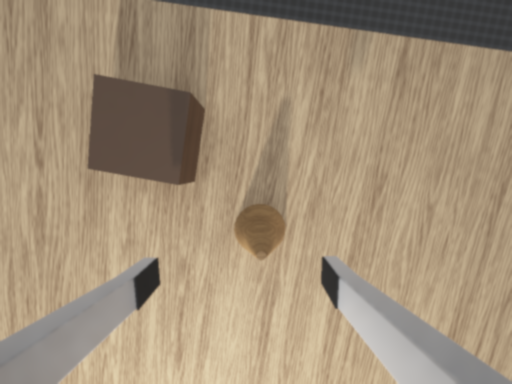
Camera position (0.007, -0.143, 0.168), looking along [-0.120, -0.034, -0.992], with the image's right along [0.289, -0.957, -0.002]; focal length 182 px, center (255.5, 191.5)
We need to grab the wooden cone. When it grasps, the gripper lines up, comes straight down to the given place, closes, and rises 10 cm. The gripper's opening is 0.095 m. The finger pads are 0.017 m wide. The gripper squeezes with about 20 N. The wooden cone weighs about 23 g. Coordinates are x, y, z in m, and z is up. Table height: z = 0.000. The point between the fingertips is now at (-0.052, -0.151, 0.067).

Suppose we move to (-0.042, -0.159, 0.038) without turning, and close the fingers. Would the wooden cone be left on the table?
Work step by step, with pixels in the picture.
Open fingertips: (194, 239) and (321, 238)
Their height above the table: 0.038 m
Way in: clear.
The fingers overlap it by 0.016 m from their tips.
Width at the pads: 0.019 m
Once gripped, the pads press on it about 20° from head-on.
Weight: about 23 g
Center of mass: (260, 234), 0.003 m horizontally from the middle of where it's gripped
The pads can hold that.
Answer: No.
